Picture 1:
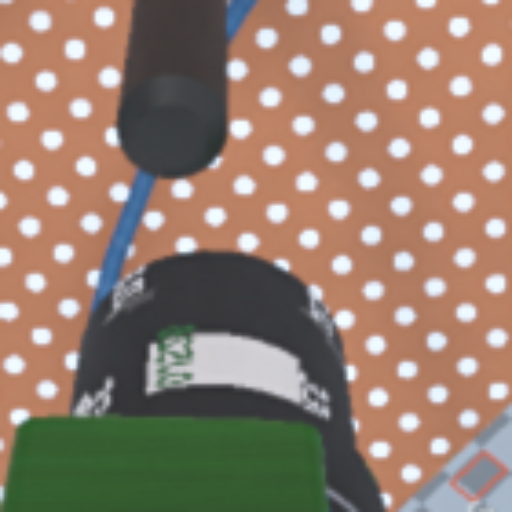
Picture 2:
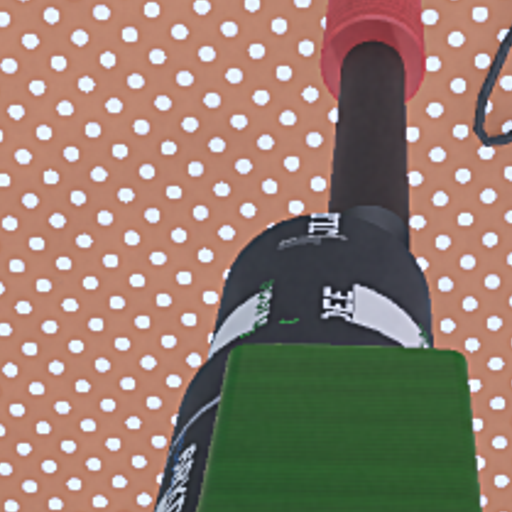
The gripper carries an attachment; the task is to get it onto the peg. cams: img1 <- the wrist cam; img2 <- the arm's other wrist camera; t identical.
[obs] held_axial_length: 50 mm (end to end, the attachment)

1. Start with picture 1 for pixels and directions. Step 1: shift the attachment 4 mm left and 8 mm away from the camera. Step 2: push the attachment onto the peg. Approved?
No. That move goes the wrong way. Move the attachment 4 mm left and 8 mm towards the camera. Then push it straight on.
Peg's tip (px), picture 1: x=171, y=136
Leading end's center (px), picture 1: x=211, y=368
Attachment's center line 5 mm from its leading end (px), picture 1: x=211, y=404
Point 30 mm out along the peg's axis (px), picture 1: x=160, y=303
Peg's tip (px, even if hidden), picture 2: x=367, y=252
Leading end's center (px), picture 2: x=326, y=306
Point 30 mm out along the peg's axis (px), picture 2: x=363, y=405
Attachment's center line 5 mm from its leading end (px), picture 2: x=324, y=334
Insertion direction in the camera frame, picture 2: [0.00, -0.29, 0.96]
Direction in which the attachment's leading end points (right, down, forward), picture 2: [0.00, -0.29, 0.96]
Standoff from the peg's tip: 25 mm
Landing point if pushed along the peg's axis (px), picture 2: x=336, y=189
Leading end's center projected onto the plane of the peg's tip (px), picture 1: x=212, y=219
